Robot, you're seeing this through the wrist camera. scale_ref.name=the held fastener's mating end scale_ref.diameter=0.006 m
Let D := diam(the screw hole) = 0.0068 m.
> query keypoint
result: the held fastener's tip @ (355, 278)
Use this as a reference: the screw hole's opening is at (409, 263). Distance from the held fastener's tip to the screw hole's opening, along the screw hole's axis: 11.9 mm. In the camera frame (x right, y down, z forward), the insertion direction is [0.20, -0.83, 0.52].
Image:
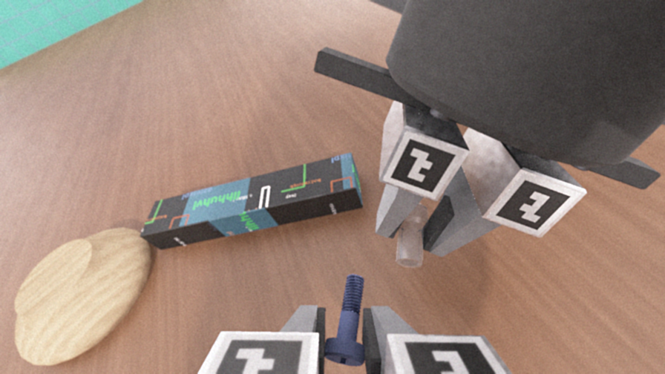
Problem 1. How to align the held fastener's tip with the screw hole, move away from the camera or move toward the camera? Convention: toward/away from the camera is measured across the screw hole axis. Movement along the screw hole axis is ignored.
away
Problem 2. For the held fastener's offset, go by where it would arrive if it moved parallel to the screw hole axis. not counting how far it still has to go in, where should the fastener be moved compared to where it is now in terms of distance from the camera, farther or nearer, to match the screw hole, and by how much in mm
farther, 11.3 mm
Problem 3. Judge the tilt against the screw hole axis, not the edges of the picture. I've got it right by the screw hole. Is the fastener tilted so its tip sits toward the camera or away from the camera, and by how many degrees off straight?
Tip away from the camera, 8°
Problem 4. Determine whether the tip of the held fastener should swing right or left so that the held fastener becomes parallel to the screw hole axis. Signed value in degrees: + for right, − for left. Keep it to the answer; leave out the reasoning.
1
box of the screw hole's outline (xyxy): [399, 259, 418, 266]
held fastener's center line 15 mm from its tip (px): (348, 325)
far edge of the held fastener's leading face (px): (355, 282)
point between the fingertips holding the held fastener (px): (343, 323)
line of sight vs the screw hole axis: 70°
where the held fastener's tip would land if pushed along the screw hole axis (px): (360, 244)
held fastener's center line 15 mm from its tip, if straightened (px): (347, 327)
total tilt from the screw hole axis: 9°
